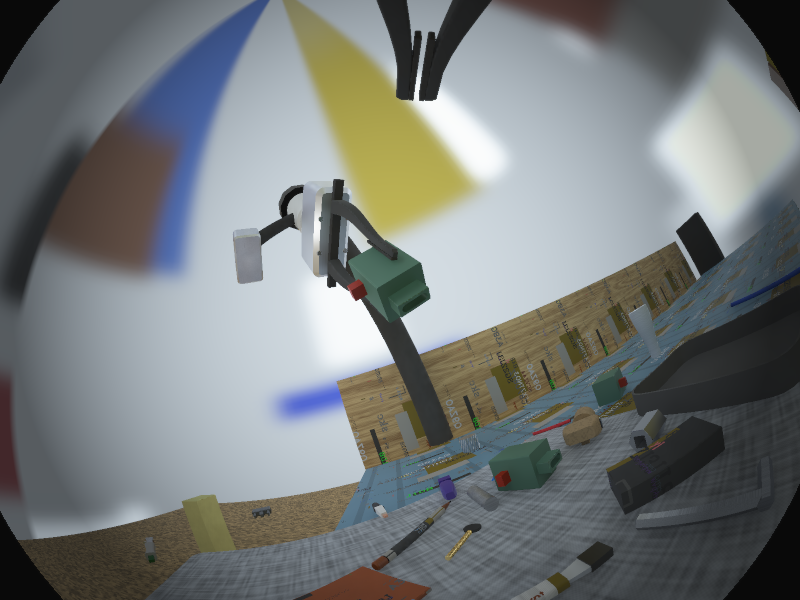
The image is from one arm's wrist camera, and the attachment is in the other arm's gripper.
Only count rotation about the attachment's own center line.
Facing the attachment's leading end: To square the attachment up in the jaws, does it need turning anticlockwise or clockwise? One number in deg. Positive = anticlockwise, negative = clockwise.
-25
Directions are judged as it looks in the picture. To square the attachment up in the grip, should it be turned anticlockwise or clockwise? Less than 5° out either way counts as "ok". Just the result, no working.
clockwise
